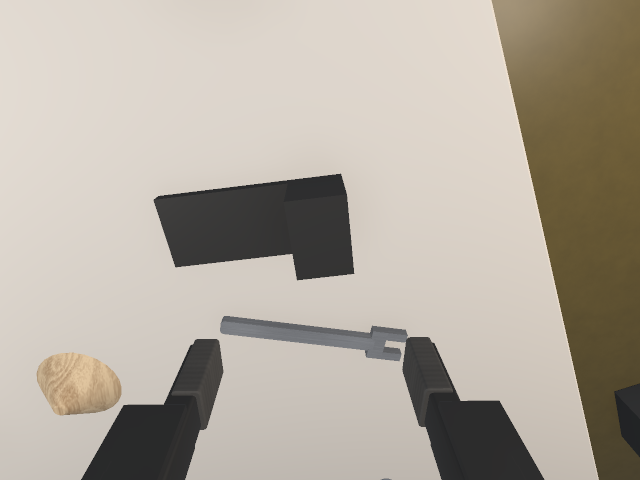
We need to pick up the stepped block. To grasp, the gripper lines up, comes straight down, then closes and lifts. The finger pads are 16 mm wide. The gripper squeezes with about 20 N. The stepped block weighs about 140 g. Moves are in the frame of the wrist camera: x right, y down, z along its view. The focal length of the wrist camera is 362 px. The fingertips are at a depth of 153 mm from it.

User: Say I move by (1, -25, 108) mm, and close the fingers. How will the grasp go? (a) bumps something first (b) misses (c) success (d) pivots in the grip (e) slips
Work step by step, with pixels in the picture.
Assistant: Open fingertips: (263, 273) and (370, 272)
Their height above the table: 30 mm
Way in: clear.
The fingers overlap it by 19 mm from their tips.
They meet a corner or a slope.
That's too steep for friction to hold.
Answer: e

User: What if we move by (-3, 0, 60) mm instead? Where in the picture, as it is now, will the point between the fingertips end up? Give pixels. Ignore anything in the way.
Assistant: (309, 322)

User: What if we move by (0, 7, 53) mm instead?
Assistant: (314, 337)
